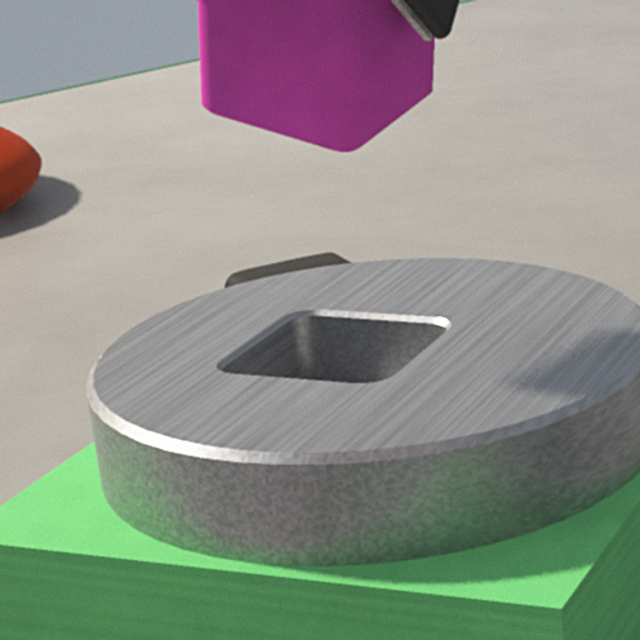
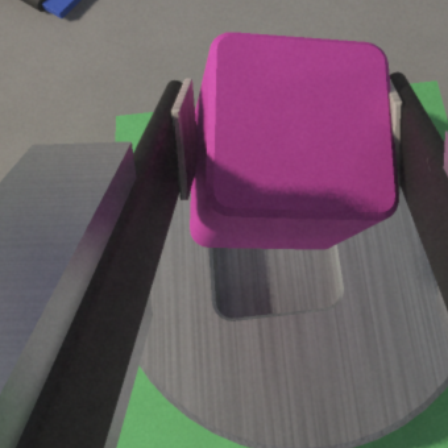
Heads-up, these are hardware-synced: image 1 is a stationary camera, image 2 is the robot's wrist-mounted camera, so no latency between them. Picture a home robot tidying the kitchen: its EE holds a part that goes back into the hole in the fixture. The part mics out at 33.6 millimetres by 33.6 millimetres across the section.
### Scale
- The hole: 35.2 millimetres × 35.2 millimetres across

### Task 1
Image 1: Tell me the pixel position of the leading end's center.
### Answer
(319, 101)

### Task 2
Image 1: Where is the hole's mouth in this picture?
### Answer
(336, 344)

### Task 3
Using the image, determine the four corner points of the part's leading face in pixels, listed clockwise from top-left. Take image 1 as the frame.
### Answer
(201, 110), (292, 51), (432, 92), (349, 155)

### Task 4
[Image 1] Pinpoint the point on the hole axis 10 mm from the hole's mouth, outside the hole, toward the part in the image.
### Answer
(331, 296)

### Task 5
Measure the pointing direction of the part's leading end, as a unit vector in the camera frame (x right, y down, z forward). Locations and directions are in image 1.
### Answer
[-0.11, 0.82, 0.56]

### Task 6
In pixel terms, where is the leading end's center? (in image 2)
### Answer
(264, 174)

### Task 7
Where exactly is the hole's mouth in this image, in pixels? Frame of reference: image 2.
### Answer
(272, 250)

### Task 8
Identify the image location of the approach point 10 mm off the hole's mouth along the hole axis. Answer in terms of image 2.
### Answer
(271, 239)

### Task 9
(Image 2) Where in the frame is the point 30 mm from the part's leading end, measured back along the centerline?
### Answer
(292, 136)

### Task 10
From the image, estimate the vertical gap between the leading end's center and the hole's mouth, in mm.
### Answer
48 mm

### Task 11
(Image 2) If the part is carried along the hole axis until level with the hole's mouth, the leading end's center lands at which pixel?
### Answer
(272, 237)

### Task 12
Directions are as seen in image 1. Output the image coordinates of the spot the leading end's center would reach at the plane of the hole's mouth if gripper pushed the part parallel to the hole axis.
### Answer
(345, 338)

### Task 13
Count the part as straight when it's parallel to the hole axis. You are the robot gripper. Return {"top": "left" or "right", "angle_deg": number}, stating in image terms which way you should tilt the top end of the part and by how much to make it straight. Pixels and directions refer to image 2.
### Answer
{"top": "left", "angle_deg": 12}

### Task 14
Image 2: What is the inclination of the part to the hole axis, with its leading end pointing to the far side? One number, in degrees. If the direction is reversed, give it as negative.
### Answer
+10

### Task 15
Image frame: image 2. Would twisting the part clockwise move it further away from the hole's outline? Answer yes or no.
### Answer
Yes

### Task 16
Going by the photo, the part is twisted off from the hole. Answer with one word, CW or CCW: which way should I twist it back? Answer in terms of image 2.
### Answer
CCW

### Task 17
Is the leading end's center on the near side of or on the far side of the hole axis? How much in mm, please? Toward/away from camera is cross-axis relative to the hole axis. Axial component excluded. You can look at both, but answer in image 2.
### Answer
far side, 4 mm
